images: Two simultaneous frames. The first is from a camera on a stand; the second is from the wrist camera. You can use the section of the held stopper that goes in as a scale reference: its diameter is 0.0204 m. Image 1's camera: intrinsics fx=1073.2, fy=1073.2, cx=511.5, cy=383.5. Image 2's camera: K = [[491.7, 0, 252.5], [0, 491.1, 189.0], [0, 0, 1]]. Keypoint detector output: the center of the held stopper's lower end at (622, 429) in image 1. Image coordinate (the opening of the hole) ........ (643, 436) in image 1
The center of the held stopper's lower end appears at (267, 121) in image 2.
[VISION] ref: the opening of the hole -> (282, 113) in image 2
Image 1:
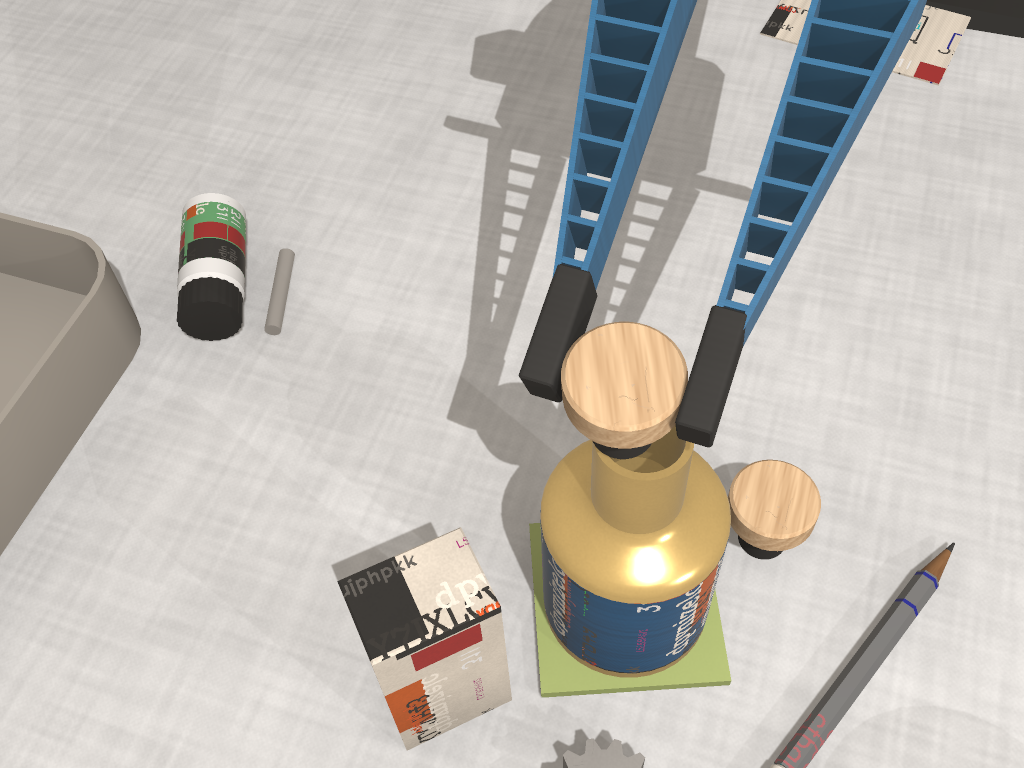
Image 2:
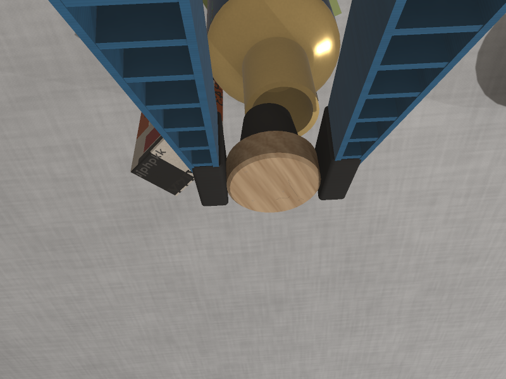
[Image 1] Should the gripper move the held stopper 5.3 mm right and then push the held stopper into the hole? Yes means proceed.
No. Tilt the held stopper's tail end 6.0° to the far side, pivoting on its leading end. Then make that move, and push it straight in.
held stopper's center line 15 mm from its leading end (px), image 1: (623, 400)
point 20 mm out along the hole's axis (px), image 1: (648, 390)
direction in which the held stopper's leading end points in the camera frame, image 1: [0.08, 0.49, 0.87]
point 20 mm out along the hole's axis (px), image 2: (287, 152)
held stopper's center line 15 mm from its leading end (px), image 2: (270, 154)
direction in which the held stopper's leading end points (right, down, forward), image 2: [-0.05, -0.79, 0.62]
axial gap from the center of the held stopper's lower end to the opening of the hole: 2.4 mm
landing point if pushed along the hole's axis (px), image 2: (266, 116)
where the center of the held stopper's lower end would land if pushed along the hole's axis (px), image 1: (622, 434)
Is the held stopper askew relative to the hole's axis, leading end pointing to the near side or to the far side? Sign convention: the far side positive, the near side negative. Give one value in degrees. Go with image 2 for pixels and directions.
-6.1
